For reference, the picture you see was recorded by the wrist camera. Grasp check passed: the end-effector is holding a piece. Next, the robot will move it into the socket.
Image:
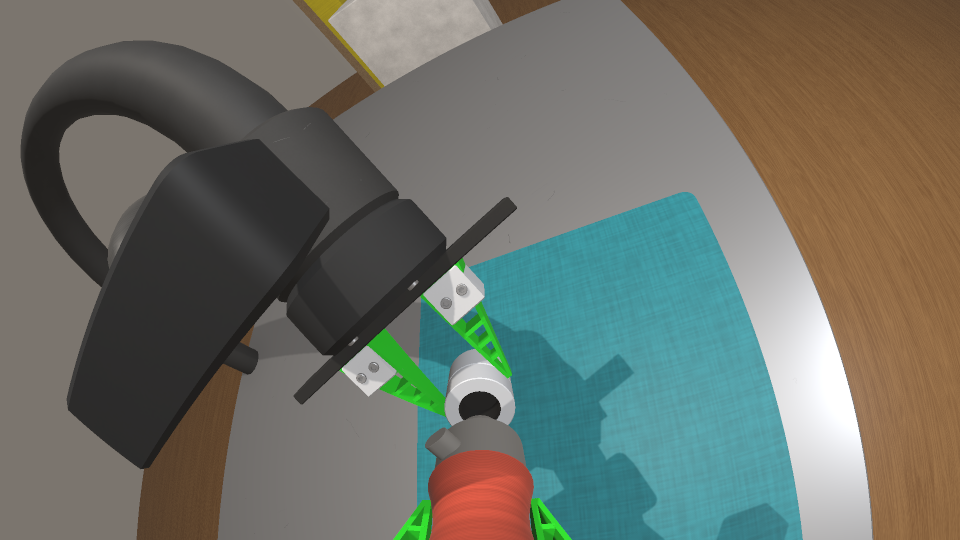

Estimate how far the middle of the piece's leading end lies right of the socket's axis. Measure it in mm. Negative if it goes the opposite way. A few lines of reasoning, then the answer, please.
Leading end at (480, 432), socket at (479, 409)
Gap along the axis ≈ 17.3 mm
Pushed straight in, it lands at (479, 409)
Its miss has a component of 0.1 px left
Scale that way ≈ 2.43 px/mm
Offset = 0.1 / 2.43 = 0.0 mm
So: 0.0
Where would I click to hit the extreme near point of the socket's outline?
(479, 392)
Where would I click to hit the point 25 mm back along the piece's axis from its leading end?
(480, 474)
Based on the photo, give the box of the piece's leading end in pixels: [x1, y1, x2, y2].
[459, 415, 500, 448]
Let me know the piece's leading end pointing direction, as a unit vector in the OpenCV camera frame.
[0.00, -0.18, 0.98]
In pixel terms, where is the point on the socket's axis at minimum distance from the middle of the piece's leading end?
(480, 432)
